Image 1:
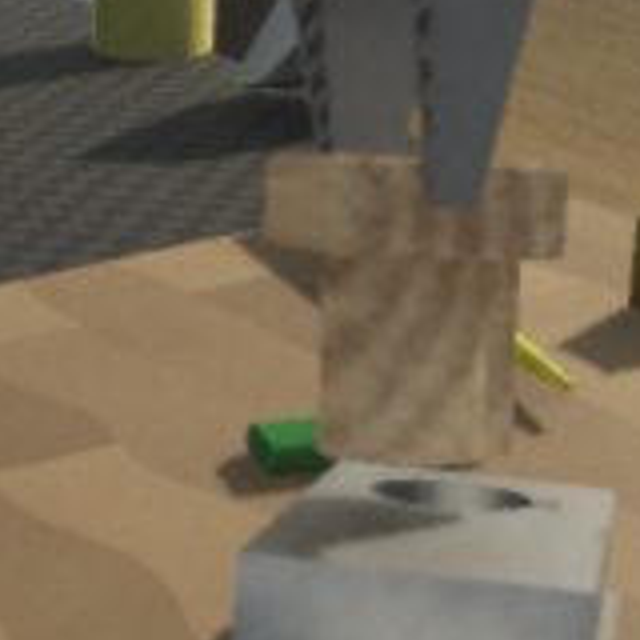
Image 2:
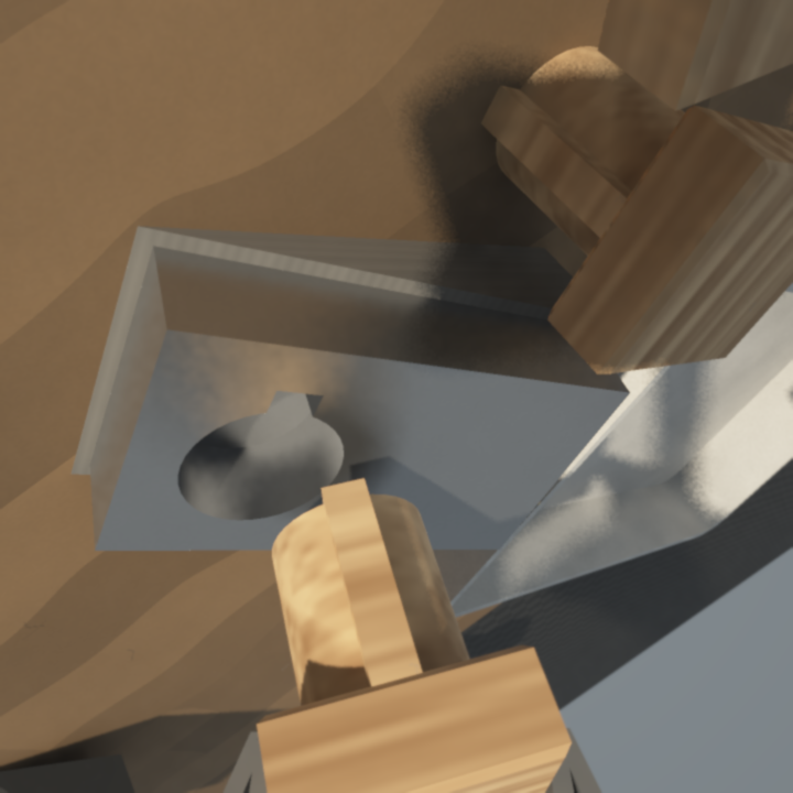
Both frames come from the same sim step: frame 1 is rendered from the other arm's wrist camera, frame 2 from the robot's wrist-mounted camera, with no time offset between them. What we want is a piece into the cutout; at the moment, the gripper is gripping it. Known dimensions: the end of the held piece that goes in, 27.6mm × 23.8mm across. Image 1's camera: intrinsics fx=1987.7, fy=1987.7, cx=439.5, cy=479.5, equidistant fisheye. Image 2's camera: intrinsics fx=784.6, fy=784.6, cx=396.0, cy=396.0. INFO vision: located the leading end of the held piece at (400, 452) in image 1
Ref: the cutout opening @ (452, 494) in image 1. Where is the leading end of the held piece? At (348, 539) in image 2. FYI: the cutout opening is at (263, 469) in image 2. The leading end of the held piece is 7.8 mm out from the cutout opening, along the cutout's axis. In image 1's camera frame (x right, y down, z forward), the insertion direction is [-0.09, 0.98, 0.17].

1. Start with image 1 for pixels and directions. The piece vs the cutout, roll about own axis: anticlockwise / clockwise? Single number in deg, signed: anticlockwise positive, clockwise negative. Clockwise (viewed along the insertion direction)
26.4
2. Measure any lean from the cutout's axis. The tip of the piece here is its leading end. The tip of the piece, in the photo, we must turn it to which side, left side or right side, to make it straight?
left
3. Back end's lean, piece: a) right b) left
b
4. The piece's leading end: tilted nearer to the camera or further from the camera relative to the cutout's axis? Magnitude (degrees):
Nearer, 0.9°
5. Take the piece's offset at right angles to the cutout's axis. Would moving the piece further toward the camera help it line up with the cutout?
No
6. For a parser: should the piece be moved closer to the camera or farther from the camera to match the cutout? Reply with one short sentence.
It should be moved farther from the camera.
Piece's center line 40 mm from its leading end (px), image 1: (411, 170)
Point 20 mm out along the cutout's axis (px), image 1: (464, 362)
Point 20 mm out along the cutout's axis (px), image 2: (291, 586)
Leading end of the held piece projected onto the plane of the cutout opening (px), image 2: (335, 499)
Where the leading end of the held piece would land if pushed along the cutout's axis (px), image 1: (395, 506)
